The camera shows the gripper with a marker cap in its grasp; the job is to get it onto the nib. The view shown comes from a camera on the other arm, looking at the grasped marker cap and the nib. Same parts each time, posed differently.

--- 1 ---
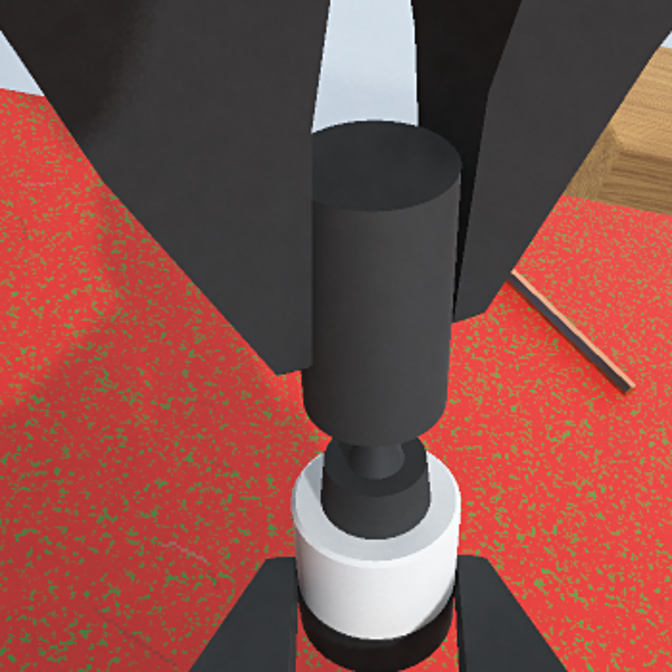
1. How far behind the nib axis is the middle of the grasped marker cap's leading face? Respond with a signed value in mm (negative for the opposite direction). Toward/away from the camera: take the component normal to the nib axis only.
0
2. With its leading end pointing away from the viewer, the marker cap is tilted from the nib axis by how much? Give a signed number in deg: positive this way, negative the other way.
0.0
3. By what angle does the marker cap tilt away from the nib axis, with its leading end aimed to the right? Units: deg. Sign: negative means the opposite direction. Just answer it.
0.0
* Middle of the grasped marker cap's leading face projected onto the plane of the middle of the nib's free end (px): (375, 430)

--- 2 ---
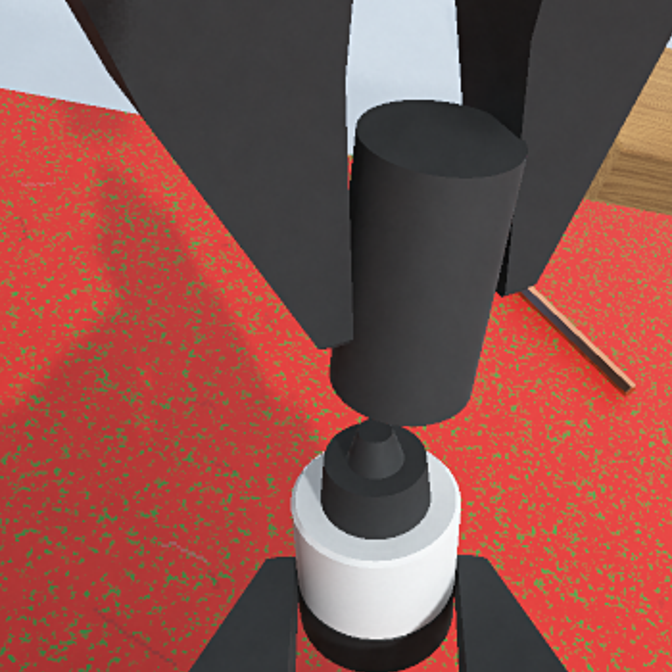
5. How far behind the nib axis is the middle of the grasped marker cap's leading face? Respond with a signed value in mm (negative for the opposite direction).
2
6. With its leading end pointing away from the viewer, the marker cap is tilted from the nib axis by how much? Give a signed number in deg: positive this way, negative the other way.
-3.6
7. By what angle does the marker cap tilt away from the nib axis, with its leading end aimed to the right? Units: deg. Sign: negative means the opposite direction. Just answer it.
-6.9
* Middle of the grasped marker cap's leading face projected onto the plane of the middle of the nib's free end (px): (399, 421)

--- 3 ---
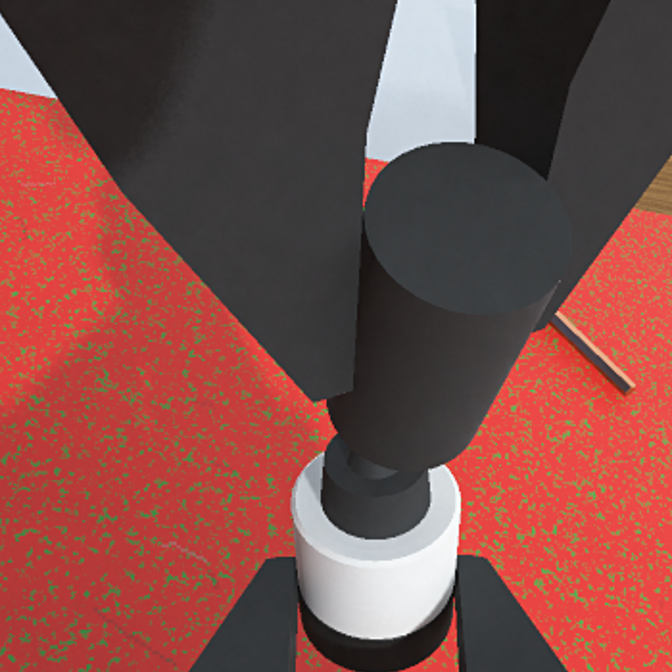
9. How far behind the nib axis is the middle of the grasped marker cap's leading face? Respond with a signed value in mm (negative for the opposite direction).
-8
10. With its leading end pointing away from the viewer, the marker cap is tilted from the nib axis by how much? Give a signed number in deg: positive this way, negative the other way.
19.0
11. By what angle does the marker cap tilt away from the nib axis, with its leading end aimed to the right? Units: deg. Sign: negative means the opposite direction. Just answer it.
-8.8
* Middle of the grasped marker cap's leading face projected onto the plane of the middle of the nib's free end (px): (402, 477)

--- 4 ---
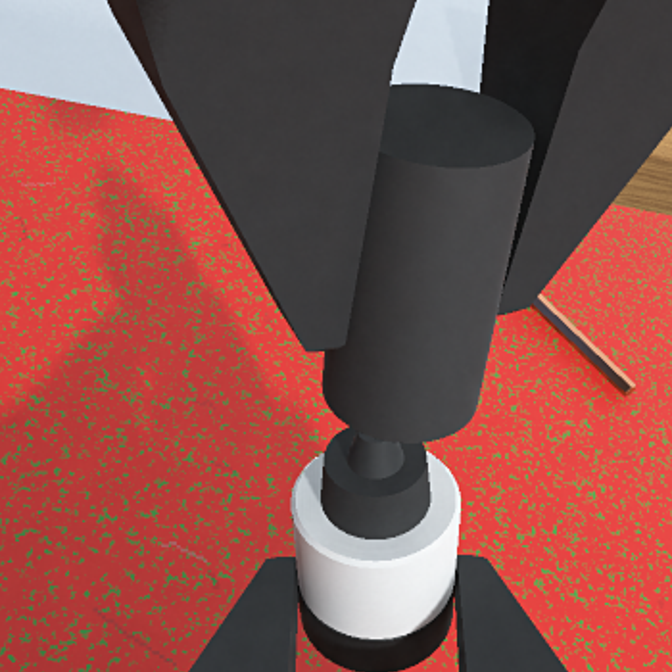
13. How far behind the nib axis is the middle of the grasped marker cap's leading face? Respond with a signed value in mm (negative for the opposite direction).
-6
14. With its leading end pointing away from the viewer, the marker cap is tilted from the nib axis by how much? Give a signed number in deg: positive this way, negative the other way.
-3.7
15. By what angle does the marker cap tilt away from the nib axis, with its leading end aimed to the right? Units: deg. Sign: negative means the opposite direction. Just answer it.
-5.7
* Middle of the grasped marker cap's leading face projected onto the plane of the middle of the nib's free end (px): (398, 469)

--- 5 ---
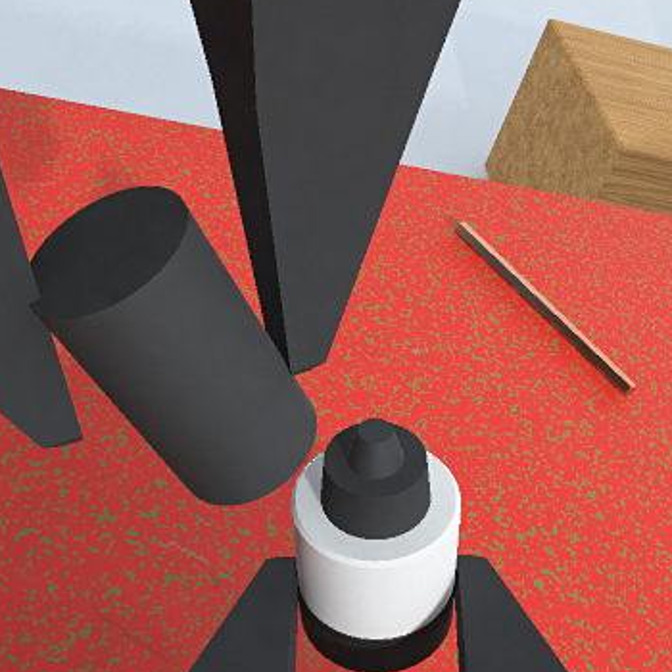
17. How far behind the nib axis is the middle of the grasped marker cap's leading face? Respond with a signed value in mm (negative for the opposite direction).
-5
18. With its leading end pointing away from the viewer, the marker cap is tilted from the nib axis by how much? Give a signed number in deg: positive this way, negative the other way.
4.4
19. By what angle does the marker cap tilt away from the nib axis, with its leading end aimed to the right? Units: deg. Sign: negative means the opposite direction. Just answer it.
19.8
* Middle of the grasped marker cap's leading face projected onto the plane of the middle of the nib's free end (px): (252, 471)

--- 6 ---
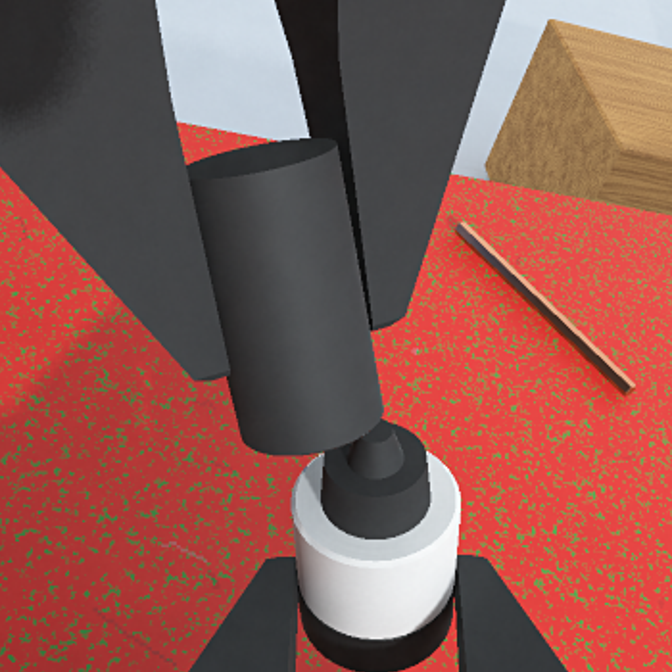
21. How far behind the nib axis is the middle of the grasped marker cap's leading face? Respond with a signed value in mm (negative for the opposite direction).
-3
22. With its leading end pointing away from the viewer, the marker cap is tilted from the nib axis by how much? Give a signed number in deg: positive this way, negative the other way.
-19.5
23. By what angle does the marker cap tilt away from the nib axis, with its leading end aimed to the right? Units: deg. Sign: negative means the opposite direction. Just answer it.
8.0
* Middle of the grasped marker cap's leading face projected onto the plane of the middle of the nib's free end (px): (314, 447)

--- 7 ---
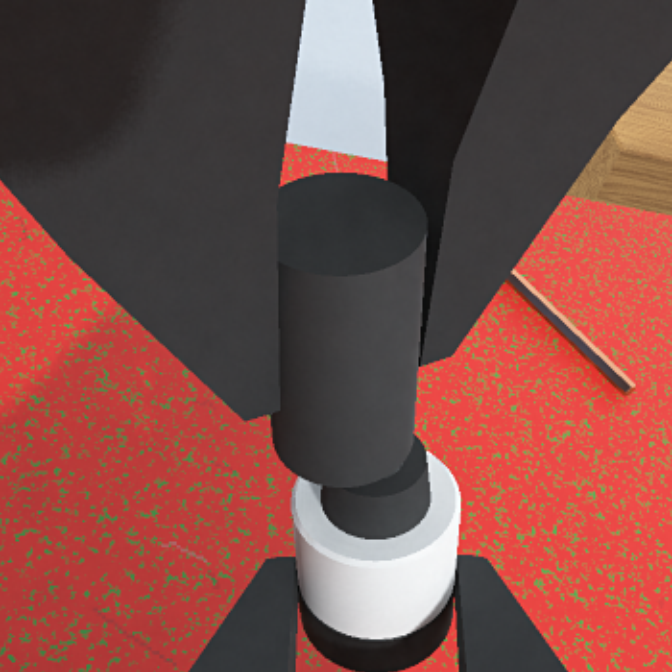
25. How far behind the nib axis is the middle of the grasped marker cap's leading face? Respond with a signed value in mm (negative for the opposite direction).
-2
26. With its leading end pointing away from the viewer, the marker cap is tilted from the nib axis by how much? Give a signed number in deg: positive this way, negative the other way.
2.4
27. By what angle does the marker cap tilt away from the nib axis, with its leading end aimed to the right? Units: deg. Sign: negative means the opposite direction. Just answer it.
-1.1
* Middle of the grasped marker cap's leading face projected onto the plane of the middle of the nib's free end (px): (343, 440)
